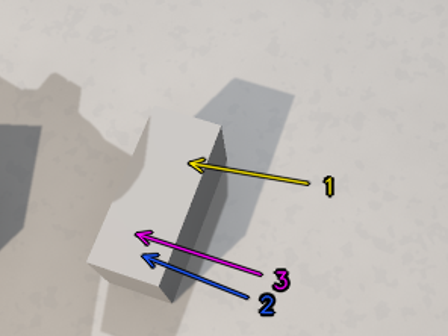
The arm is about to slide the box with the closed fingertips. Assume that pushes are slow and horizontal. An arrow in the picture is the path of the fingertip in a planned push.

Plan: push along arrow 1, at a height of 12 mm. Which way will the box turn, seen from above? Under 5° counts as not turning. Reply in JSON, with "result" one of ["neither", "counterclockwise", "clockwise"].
{"result": "counterclockwise"}

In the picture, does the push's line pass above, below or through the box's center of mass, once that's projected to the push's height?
Above it

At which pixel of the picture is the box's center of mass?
[163, 206]

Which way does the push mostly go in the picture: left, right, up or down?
left

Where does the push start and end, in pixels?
From [307, 183] to [190, 163]
